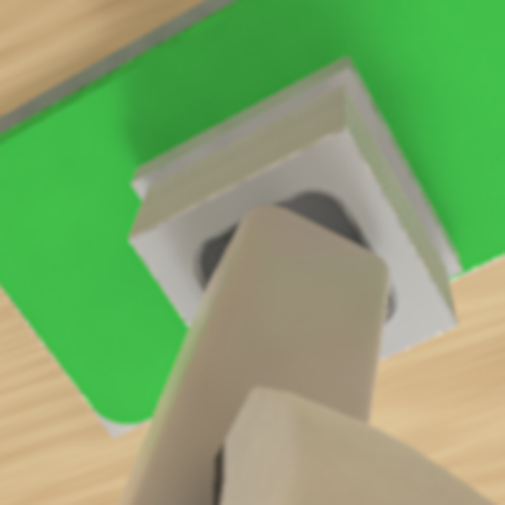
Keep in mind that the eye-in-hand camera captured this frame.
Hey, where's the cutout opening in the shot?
(295,283)

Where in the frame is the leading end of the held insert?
(294,290)

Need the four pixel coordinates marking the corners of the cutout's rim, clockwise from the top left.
(186,255), (327,184), (402,311), (266,374)

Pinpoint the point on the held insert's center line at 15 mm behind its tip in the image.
(278,347)

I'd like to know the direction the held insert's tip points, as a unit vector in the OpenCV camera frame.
[0.17, -0.50, 0.85]

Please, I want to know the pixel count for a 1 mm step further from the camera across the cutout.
5.7

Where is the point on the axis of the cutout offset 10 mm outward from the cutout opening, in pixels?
(293,315)

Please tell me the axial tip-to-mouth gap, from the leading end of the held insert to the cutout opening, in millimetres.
2.3

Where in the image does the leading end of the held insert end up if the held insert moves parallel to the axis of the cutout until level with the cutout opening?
(295,283)

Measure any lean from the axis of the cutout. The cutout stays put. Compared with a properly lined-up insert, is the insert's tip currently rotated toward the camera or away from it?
The tip is rotated 4° toward the camera.

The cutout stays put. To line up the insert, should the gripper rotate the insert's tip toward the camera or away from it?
Rotate the tip 4° away from the camera.

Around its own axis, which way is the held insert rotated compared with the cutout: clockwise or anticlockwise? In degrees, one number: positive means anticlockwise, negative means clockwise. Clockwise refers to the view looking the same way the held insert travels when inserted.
35

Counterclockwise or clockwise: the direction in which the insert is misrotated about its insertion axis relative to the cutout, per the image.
counterclockwise

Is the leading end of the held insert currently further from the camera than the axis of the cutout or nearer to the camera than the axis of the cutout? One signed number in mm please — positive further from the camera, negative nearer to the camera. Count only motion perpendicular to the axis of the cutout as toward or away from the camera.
0.0
